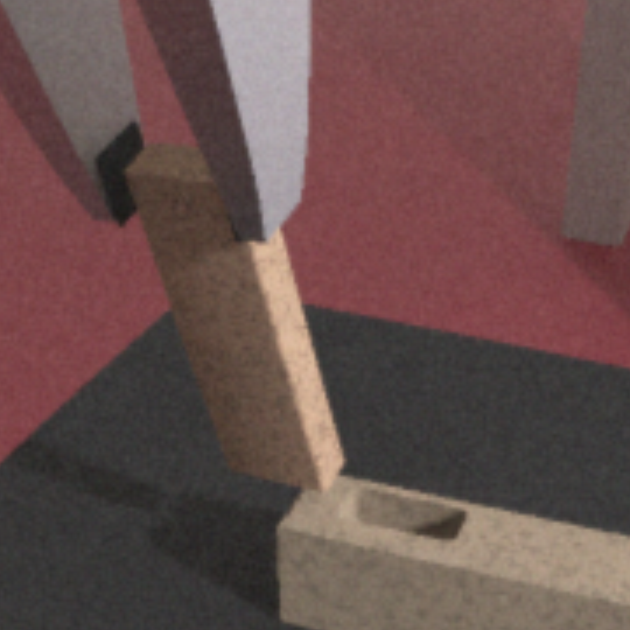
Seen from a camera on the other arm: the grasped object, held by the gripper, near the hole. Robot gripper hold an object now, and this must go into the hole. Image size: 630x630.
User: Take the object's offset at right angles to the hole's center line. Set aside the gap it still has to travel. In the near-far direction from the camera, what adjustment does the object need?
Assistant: Move it nearer the camera.
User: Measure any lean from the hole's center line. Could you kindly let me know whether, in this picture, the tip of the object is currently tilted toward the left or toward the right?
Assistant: The tip is tilted toward the right.
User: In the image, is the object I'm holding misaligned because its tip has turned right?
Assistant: Yes
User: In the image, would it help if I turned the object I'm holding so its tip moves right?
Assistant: No
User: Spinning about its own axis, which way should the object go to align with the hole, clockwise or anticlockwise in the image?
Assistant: It should go anticlockwise.
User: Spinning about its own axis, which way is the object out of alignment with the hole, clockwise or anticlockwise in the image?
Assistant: It's out clockwise.
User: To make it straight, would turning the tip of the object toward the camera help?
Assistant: Yes
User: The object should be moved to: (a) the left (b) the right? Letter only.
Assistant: b
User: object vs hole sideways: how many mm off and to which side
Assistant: 31.0 mm, left
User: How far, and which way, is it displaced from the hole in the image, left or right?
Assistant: 31.0 mm left
